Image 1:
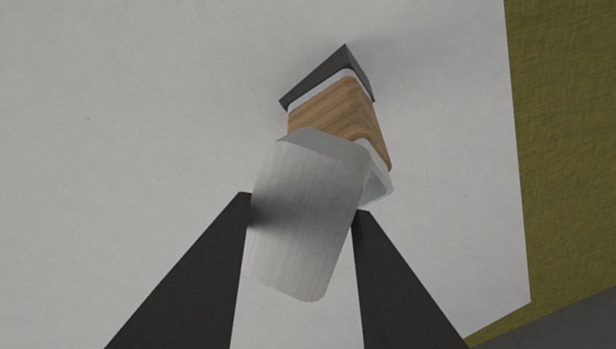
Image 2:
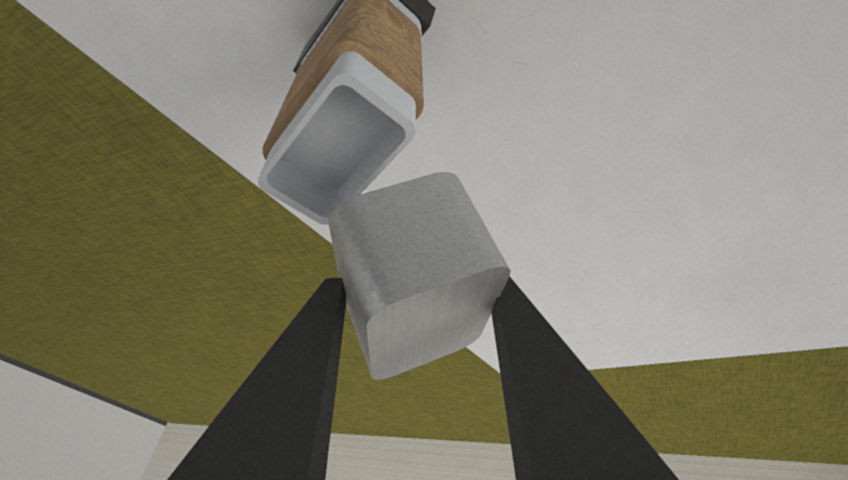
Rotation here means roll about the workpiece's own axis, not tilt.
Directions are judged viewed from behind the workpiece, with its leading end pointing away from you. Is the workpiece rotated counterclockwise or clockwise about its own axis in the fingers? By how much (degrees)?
4° clockwise
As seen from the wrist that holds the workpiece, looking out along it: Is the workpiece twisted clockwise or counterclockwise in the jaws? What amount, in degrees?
4° clockwise
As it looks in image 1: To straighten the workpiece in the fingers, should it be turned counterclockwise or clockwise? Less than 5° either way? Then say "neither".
neither
